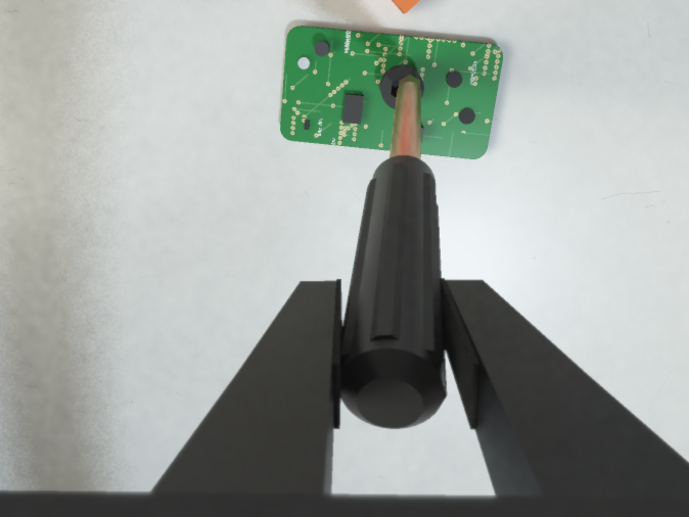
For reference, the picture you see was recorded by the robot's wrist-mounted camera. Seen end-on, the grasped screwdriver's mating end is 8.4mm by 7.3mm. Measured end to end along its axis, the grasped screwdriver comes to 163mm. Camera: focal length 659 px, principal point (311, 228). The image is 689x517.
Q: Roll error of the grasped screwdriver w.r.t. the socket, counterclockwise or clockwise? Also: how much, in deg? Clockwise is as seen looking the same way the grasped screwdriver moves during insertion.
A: counterclockwise, 7°
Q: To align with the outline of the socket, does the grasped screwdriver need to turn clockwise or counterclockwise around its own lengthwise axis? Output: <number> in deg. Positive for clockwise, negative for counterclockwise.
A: 7
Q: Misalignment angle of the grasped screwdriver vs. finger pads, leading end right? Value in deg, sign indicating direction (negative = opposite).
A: 6
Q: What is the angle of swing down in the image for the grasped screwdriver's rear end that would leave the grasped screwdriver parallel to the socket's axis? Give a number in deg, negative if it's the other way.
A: -10
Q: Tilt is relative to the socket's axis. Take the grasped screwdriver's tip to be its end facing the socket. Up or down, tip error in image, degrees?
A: Up 10°
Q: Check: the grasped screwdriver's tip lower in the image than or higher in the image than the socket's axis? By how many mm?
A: higher, 2 mm
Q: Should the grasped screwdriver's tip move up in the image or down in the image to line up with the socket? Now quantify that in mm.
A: down, 2 mm
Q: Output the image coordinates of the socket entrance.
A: (402, 88)
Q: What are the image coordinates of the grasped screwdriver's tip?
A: (409, 85)
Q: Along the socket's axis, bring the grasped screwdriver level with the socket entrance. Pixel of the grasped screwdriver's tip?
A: (408, 84)
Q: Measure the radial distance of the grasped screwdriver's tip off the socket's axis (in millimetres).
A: 3 mm
